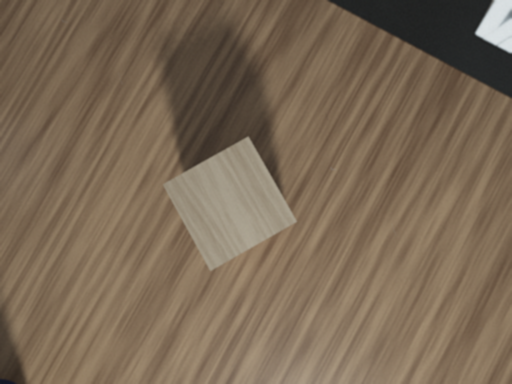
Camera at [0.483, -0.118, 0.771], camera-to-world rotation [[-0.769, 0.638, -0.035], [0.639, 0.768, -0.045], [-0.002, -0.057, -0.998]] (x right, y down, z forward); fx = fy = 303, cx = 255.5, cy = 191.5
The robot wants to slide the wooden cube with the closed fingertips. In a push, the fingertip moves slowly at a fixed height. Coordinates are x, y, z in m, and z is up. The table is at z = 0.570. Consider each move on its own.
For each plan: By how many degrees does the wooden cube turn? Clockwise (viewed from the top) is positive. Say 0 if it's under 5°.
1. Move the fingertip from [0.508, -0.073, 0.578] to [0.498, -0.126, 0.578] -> 33
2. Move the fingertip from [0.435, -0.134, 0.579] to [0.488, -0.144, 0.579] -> -37
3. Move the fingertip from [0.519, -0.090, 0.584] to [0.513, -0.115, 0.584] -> 28
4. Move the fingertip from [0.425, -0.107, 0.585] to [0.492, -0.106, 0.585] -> 43
